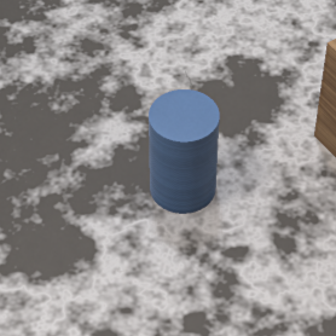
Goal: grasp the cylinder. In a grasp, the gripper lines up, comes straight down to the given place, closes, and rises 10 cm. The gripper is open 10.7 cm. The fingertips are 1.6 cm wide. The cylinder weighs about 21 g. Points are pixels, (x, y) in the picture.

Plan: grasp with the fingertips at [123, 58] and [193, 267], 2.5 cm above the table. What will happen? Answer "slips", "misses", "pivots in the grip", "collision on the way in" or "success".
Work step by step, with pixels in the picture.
Way in: clear.
The fingers overlap it by 1.8 cm from their tips.
Width at the pads: 2.4 cm
Once gripped, the pads press on it about 15° from head-on.
Weight: about 21 g
Center of mass: [183, 152], 0.9 cm horizontally from the middle of where it's gripped
The pads can hold that.
Answer: success
